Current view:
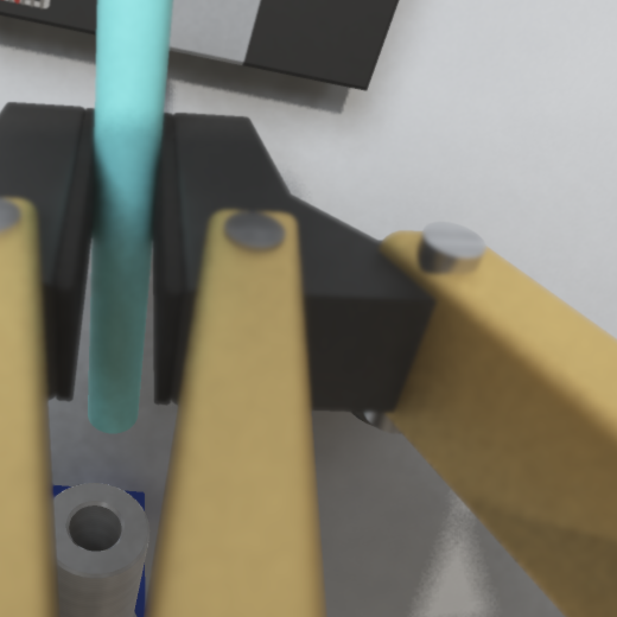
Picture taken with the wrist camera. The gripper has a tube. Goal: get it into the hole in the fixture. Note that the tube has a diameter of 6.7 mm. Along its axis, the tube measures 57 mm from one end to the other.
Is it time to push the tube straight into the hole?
Not yet. Tilt the tube's rear end 4° right and 7° away from the camera, pivoting on its leading end. Then push it straight in.
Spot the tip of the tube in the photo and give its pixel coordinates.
(113, 412)
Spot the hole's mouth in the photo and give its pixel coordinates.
(95, 525)
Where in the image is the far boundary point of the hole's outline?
(99, 503)
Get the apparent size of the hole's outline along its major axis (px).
53 px
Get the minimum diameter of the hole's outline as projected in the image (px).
45 px
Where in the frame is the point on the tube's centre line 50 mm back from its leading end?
(132, 50)
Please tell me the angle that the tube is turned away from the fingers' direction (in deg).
90°
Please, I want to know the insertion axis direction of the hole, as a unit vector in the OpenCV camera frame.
[-0.15, 0.88, 0.44]
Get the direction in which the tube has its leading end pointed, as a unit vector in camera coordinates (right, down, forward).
[-0.08, 0.83, 0.55]
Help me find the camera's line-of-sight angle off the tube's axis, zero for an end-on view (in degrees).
40°
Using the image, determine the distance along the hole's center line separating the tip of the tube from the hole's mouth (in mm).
21.9 mm
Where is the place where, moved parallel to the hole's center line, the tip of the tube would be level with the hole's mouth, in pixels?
(95, 525)
